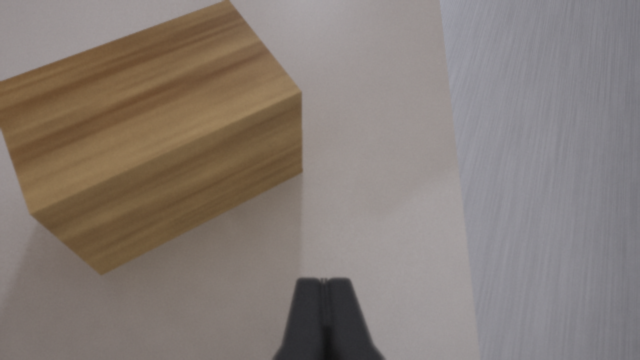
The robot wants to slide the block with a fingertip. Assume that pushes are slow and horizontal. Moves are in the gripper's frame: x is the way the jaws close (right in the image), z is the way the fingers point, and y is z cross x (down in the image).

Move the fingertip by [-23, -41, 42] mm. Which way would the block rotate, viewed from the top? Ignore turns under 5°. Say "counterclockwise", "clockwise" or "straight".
counterclockwise

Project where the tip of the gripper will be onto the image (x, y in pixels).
[243, 101]

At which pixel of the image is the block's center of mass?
[165, 135]

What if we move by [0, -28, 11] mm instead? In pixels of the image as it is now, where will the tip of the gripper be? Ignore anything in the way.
[323, 167]

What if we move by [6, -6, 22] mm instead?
[344, 238]

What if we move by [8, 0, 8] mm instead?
[354, 285]

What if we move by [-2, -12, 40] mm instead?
[313, 198]

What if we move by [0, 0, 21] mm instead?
[321, 260]

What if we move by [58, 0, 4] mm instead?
[565, 293]

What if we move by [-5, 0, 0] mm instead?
[302, 303]
